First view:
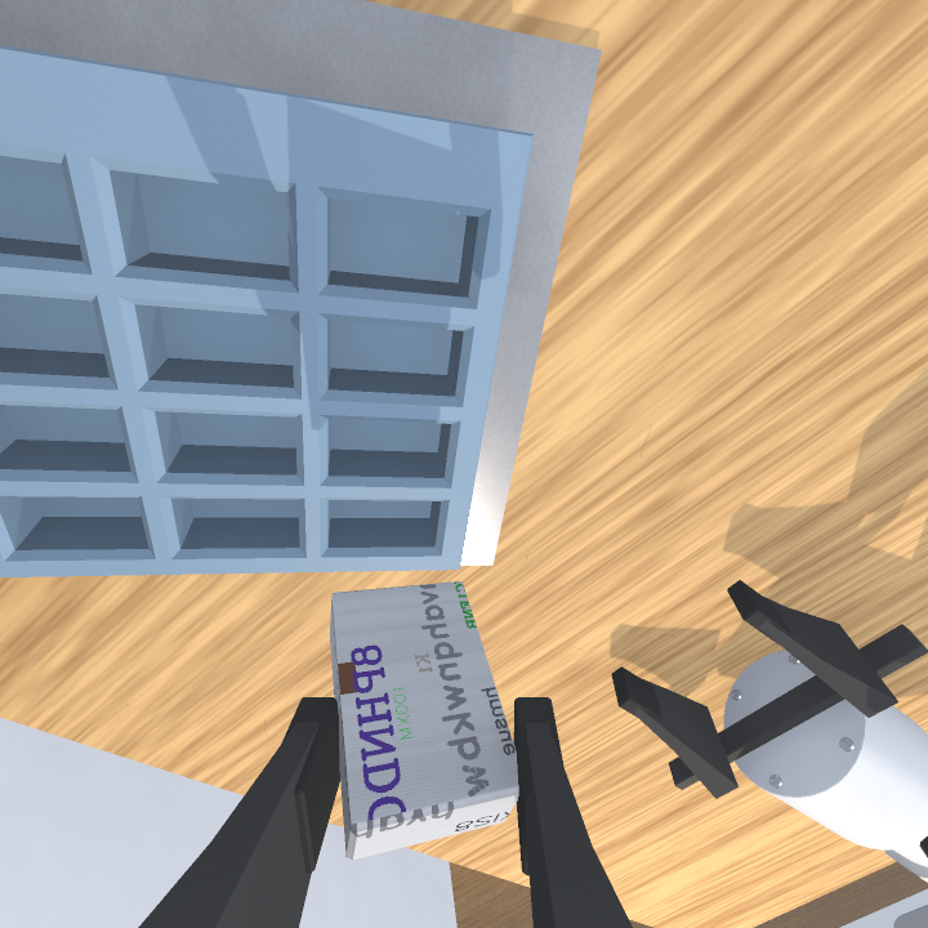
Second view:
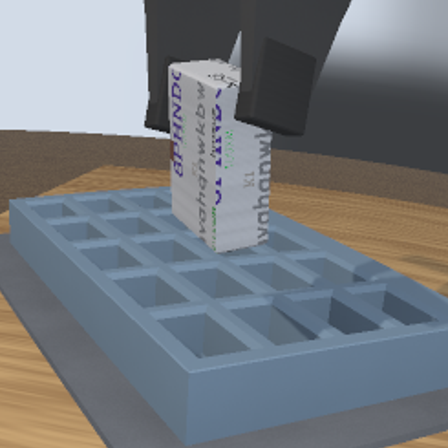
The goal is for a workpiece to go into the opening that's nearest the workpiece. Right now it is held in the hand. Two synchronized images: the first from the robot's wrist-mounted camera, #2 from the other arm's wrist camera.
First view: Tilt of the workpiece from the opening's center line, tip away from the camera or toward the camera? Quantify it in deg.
toward, 8 degrees
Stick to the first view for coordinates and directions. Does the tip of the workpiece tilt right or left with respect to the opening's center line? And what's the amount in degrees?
left, 6 degrees
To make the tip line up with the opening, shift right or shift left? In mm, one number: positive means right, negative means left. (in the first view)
-1.5
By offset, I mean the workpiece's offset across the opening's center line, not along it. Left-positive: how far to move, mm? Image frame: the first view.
1.5 mm
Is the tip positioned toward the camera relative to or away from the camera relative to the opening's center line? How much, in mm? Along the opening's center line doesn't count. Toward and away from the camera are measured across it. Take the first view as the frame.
toward, 1.7 mm
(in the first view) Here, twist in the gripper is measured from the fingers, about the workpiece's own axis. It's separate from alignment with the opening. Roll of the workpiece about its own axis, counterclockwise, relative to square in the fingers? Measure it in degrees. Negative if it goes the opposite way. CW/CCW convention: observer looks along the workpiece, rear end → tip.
-13
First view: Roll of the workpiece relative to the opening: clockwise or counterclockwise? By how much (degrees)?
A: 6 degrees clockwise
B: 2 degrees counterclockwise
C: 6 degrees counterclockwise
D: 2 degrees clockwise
D
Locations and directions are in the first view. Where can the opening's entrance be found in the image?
(384, 528)
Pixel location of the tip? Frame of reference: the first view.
(395, 604)
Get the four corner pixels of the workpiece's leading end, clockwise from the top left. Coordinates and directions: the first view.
(336, 592), (456, 581), (447, 615), (333, 628)
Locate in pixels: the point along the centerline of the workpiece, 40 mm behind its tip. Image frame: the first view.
(430, 787)
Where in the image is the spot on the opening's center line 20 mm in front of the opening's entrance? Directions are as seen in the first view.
(387, 578)
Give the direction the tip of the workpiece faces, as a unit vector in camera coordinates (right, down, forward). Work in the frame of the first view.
[-0.25, -0.63, 0.74]
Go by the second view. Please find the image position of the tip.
(217, 230)
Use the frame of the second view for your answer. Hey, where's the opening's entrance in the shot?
(203, 329)
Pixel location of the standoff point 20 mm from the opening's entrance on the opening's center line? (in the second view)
(207, 265)
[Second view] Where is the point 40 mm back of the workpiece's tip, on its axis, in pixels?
(217, 93)
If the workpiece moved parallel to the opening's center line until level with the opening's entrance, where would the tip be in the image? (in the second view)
(211, 329)
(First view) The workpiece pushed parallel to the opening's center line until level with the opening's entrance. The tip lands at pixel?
(389, 523)
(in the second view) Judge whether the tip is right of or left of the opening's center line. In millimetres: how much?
right, 2.3 mm
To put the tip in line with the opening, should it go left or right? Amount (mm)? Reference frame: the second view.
left, 2.3 mm
